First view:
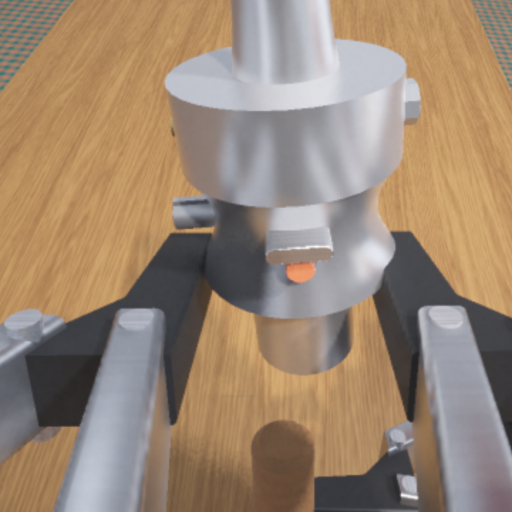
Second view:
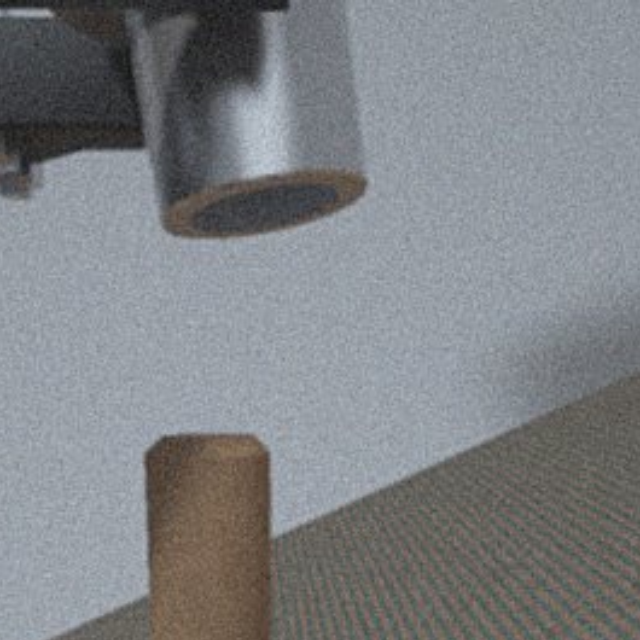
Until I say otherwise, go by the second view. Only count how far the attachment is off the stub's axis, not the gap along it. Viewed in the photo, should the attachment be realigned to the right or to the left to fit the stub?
Left

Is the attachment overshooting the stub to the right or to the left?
right

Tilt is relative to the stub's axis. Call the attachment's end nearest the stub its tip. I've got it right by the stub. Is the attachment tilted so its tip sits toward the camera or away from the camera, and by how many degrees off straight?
Tip toward the camera, 4°

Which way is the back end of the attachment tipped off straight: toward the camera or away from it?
The back end is tipped away from the camera.

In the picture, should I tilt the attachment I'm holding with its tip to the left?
Yes

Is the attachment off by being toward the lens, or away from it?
Toward the lens, 5 mm.

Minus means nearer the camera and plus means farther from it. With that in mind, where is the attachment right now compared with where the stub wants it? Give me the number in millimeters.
-5 mm

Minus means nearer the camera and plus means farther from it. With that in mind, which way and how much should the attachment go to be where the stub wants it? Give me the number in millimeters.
+5 mm
